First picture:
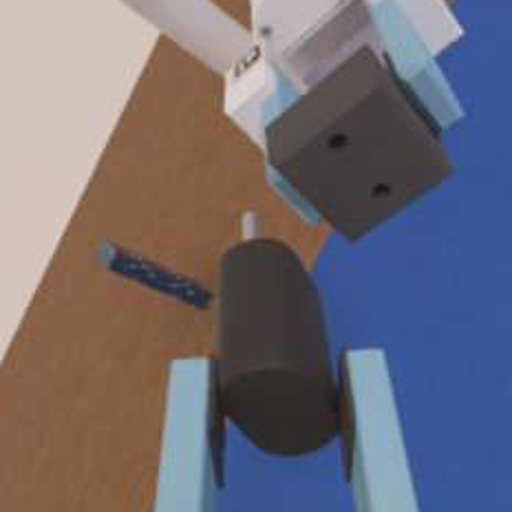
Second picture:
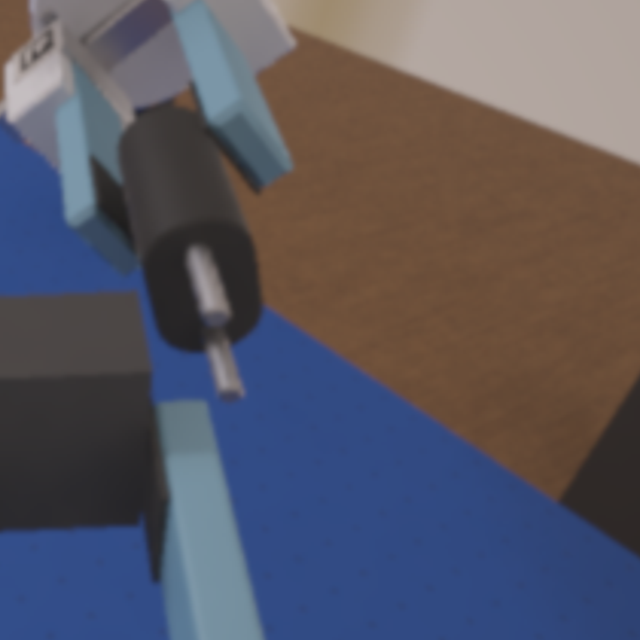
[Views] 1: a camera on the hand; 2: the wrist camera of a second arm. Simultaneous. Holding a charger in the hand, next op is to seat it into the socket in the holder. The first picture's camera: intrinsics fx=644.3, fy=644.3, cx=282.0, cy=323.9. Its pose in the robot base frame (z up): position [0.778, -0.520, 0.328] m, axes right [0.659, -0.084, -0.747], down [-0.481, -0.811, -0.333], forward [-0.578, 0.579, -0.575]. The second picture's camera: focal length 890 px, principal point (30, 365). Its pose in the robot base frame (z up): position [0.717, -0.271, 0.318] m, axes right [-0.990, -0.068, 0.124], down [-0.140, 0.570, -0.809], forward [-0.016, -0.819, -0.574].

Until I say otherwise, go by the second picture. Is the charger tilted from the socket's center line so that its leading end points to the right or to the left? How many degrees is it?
1 degree right
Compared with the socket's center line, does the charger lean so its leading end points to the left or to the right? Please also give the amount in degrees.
1 degree right
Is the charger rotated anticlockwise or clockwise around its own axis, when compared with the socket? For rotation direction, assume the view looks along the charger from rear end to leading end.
clockwise
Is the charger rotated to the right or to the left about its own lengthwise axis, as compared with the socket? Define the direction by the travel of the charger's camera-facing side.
left
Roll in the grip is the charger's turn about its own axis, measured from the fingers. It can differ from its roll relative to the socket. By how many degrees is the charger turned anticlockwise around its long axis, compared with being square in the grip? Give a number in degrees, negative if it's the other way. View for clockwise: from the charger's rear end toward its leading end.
25
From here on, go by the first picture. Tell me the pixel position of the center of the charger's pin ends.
(266, 242)
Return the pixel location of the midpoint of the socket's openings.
(360, 168)
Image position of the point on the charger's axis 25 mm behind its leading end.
(271, 303)
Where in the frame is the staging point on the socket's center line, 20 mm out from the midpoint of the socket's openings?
(373, 213)
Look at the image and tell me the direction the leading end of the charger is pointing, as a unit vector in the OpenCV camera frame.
[-0.07, -0.69, 0.72]
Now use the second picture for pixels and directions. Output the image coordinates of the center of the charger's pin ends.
(224, 359)
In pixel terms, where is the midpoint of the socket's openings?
(31, 365)
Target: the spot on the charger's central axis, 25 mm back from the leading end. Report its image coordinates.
(198, 270)
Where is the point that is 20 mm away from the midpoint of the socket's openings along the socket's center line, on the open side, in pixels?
(27, 291)
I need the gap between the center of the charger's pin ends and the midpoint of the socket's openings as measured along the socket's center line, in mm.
1
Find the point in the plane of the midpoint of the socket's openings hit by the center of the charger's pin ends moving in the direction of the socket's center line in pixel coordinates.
(225, 361)
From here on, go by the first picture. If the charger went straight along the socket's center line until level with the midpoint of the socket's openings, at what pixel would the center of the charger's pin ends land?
(266, 241)
